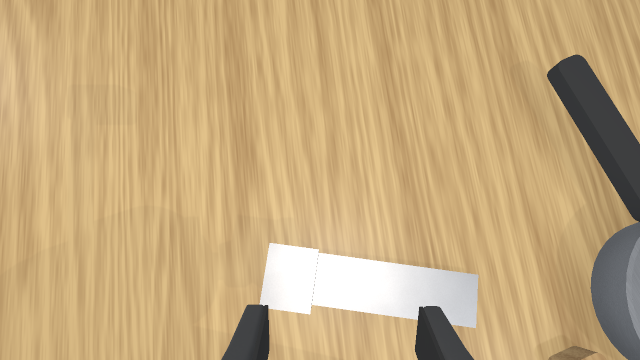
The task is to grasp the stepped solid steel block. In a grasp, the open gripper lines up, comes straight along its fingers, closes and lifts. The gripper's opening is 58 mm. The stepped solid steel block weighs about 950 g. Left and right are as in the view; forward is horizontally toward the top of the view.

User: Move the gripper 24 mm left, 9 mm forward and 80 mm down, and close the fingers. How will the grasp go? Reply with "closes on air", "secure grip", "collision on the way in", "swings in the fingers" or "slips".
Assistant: secure grip

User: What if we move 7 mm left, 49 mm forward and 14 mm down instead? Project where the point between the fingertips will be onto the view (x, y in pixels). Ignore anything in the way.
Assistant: [323, 208]

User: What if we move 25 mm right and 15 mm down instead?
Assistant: [399, 322]

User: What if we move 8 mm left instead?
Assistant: [323, 327]
